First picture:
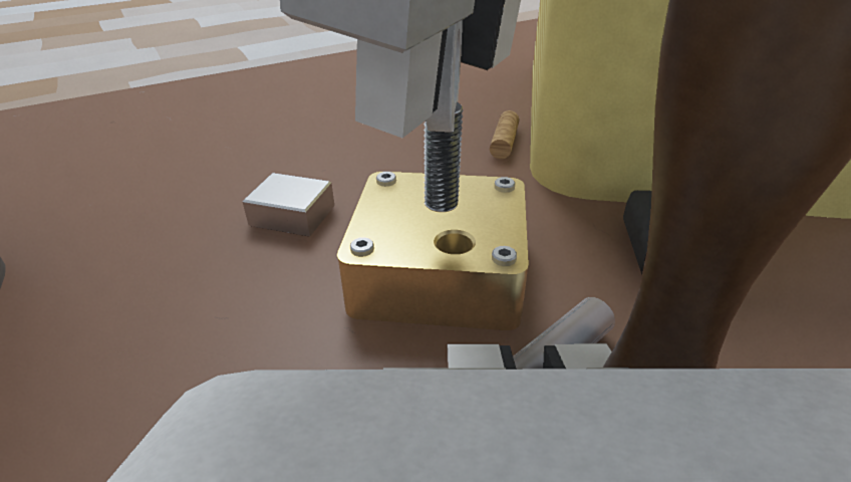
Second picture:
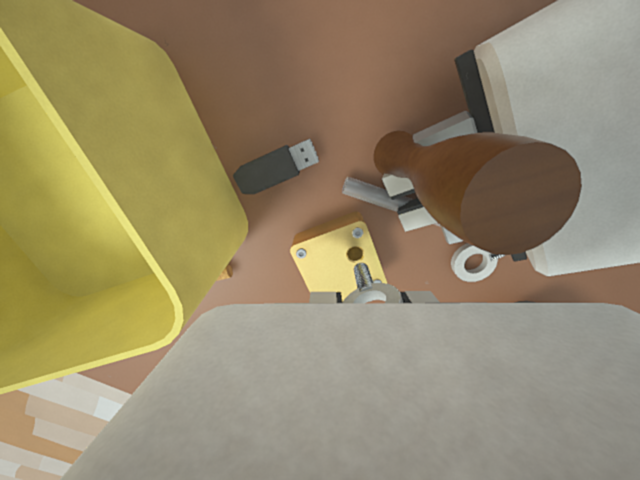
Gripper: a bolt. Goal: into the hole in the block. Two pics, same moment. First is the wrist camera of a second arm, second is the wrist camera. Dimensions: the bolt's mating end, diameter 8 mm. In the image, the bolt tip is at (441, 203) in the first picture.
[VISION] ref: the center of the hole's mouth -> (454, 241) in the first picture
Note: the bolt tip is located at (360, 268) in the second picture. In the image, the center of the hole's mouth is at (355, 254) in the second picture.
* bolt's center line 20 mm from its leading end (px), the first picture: (443, 122)
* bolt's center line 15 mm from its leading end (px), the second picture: (365, 284)
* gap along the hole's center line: 11 mm
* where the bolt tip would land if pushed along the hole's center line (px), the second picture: (358, 258)
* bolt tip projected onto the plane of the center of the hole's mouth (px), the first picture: (441, 242)

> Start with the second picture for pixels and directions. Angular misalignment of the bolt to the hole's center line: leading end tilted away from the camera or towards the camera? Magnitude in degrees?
1° away

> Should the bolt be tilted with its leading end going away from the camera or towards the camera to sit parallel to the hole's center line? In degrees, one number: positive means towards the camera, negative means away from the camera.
+1

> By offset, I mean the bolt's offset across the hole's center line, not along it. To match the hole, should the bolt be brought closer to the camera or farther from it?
Closer

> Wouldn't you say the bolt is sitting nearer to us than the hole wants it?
No

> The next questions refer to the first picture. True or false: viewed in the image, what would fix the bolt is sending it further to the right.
True

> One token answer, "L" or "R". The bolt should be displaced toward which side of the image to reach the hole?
R
